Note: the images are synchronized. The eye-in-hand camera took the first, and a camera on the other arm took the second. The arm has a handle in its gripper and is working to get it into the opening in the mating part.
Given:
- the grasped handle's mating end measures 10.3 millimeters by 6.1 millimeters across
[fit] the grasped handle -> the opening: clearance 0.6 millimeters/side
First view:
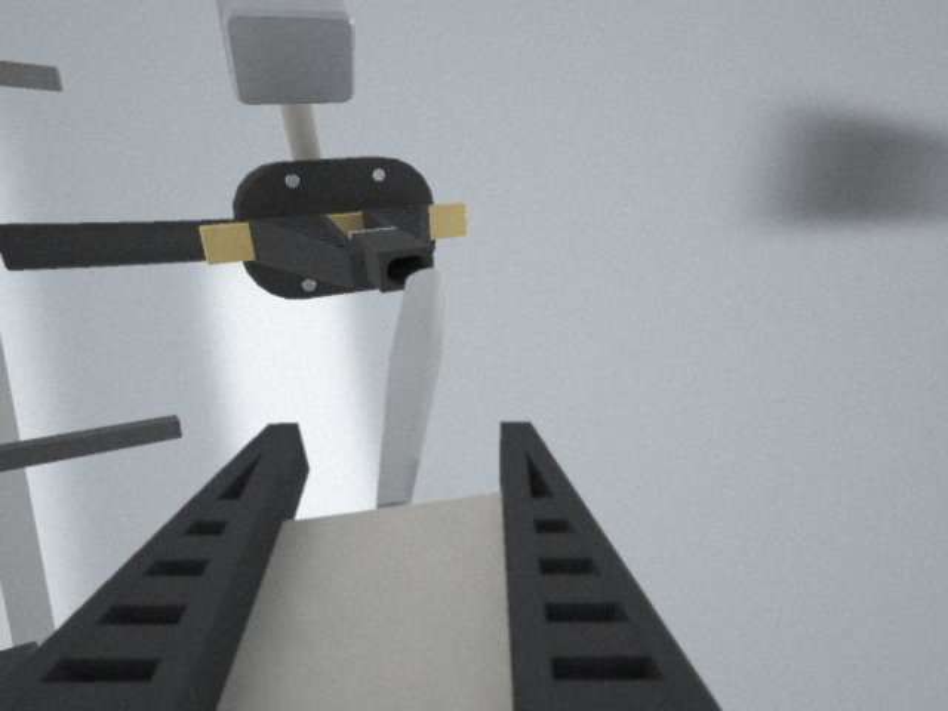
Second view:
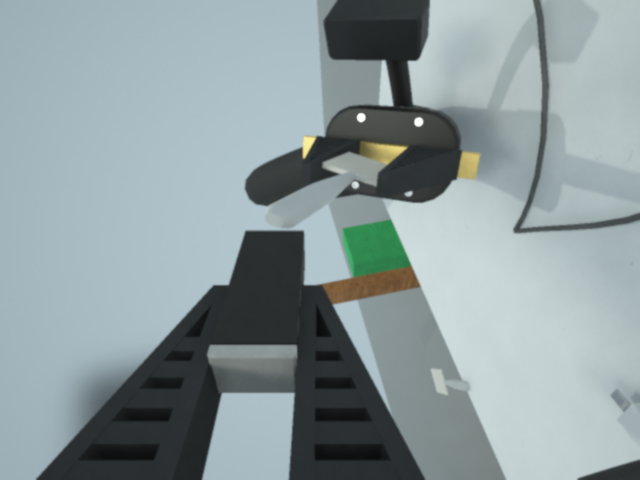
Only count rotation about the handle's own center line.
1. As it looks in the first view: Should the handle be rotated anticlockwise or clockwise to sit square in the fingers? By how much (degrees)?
Clockwise, 11°
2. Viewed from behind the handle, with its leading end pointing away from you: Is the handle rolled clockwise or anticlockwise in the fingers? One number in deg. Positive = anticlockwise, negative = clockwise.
11
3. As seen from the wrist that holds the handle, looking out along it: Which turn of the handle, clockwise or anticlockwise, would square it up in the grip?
Clockwise
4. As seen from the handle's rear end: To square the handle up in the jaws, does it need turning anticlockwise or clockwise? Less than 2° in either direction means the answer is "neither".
Clockwise
